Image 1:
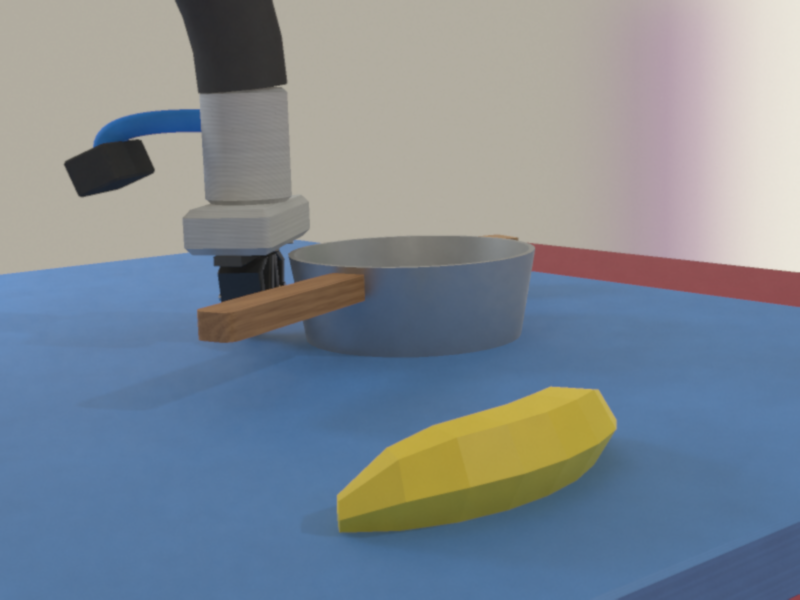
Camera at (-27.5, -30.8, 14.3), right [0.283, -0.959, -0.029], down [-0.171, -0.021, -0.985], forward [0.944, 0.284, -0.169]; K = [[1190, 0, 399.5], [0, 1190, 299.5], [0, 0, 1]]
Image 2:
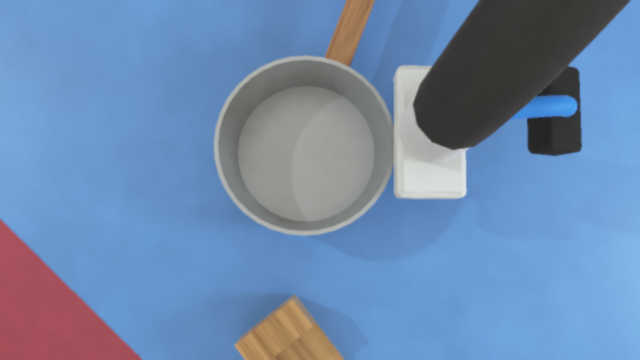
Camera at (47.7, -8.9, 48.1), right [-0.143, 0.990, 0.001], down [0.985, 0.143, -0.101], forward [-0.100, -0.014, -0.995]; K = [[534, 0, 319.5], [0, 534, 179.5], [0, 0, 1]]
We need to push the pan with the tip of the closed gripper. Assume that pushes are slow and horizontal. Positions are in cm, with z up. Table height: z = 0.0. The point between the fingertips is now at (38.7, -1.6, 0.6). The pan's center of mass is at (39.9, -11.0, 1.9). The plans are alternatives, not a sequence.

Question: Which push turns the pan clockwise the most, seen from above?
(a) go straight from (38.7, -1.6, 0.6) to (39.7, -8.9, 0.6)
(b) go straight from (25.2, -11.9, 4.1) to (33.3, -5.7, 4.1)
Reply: (b)

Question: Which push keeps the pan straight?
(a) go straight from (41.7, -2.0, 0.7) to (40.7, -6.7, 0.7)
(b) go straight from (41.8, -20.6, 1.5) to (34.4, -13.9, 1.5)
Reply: (a)
